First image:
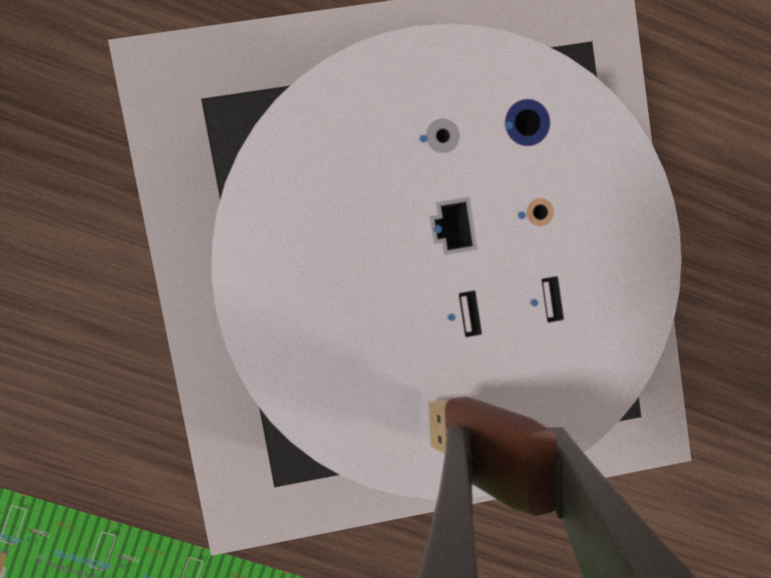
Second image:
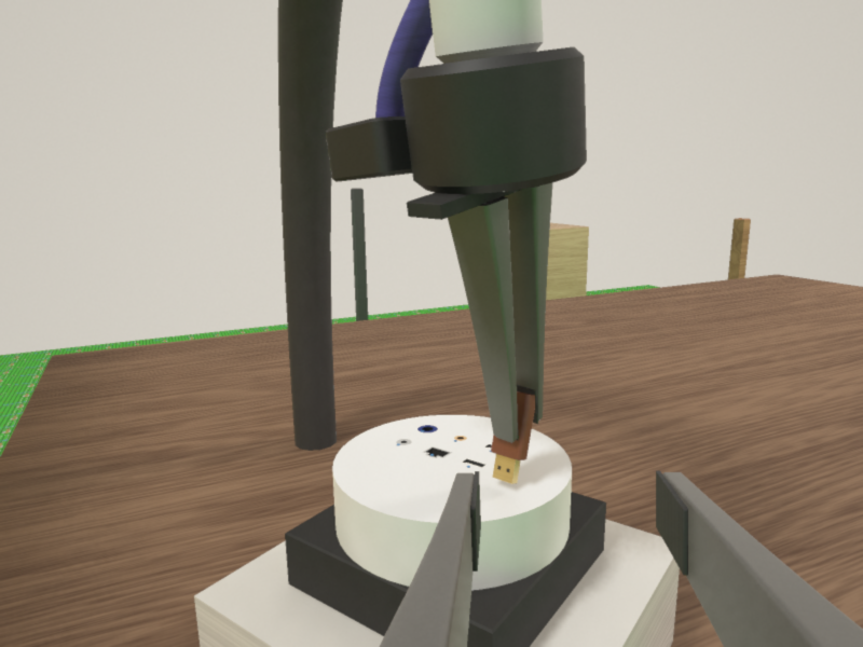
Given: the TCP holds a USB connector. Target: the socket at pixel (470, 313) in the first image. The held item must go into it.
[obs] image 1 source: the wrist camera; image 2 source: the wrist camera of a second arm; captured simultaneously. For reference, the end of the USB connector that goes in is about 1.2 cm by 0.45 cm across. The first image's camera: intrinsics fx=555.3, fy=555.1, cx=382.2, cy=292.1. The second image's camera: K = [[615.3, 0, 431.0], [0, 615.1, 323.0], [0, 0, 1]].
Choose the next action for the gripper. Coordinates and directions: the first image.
Tilt the USB connector's rear end 18 degrees left and 4 degrees down in the image, pivoting on its tip. Roll it 7 degrees counterclockwise, as seen from its rear end. Move the USB connector 9.6 mm right and 28.4 mm up in the image. Then slide it straight in.

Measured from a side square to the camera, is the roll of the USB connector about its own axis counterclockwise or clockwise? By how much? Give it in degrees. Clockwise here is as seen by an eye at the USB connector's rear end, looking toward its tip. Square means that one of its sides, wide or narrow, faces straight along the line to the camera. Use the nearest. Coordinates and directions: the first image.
30 degrees counterclockwise

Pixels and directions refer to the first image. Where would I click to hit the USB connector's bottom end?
[436, 422]

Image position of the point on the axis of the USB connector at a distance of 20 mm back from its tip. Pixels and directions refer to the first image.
[477, 442]

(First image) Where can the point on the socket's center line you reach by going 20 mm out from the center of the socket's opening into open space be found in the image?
[490, 323]

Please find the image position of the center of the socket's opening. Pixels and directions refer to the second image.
[474, 463]

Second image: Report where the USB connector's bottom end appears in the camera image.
[504, 480]

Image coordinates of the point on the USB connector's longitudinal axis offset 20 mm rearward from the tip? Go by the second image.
[511, 439]

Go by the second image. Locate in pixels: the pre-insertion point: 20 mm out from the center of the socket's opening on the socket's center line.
[474, 428]

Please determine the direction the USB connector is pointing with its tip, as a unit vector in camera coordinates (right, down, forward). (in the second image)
[-0.16, 0.99, -0.03]

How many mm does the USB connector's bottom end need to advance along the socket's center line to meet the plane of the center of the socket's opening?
4.0 mm

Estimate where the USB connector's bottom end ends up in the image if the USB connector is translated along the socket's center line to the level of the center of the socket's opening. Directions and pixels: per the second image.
[504, 488]

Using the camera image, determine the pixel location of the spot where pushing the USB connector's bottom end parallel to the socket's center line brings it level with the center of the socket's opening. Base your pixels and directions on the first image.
[434, 418]
